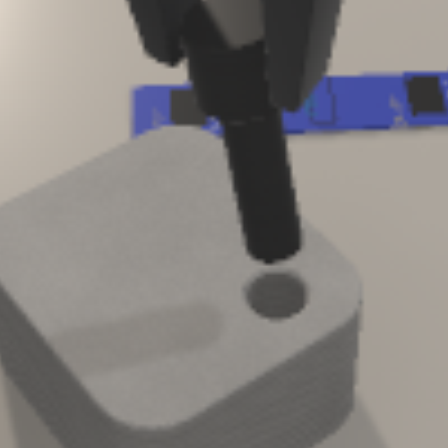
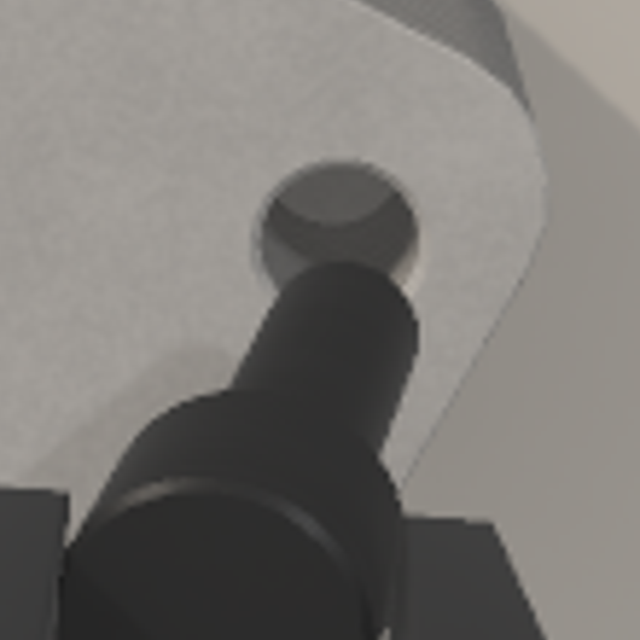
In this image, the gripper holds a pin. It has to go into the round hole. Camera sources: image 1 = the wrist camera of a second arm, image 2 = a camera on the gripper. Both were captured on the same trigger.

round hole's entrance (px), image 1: (276, 293)
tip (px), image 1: (274, 243)
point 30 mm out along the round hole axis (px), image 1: (279, 170)
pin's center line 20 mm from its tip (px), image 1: (256, 150)
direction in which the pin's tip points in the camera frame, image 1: [0.16, 0.77, 0.62]
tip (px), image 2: (343, 335)
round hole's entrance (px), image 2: (339, 246)
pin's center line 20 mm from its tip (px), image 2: (291, 450)
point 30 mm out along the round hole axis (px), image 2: (351, 411)
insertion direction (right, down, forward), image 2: [0.00, -0.37, 0.93]
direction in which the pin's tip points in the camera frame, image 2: [0.17, -0.35, 0.92]
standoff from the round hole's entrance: 14 mm
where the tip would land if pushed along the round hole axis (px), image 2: (338, 263)
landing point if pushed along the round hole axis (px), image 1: (273, 297)

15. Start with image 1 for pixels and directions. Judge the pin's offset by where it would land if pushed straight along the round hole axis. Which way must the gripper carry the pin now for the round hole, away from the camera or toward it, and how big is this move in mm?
Away from the camera, 1 mm.

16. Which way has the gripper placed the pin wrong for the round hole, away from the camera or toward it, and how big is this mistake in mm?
Toward the camera, 1 mm.

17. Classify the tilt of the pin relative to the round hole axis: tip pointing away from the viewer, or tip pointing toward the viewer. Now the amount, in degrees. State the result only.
5° toward

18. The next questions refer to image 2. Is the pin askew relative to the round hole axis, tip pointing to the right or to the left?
right
